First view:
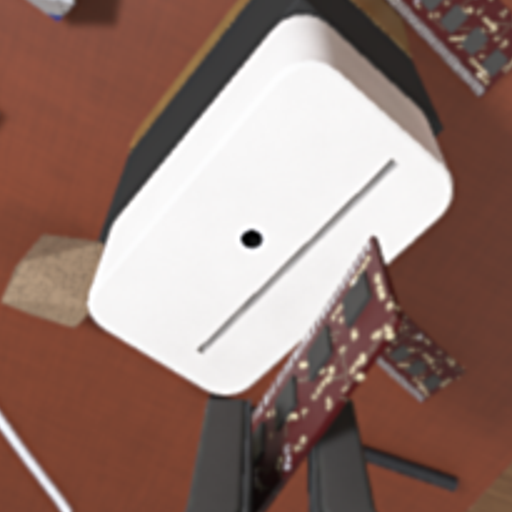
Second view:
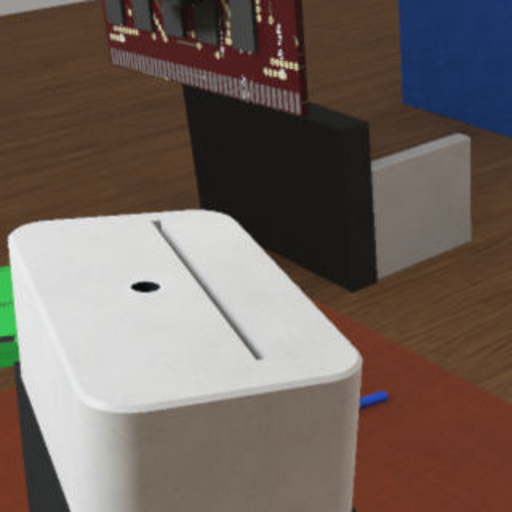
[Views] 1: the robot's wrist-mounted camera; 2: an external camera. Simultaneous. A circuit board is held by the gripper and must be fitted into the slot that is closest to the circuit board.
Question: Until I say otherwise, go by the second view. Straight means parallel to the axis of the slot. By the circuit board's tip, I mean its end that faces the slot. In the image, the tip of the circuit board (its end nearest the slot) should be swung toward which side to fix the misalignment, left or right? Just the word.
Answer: left
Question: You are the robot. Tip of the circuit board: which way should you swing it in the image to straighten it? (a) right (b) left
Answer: b
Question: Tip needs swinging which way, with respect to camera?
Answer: Away from the camera.
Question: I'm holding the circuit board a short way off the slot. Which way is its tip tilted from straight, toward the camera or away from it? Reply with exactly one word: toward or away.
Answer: toward
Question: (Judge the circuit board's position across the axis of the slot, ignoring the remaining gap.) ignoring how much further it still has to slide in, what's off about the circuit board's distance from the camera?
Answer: it's too close
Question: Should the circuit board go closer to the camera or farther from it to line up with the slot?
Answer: Farther
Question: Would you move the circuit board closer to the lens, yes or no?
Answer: No
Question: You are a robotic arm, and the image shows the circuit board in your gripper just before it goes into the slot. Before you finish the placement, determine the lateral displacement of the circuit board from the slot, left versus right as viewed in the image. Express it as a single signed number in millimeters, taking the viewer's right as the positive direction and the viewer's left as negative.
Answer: -0.7 mm
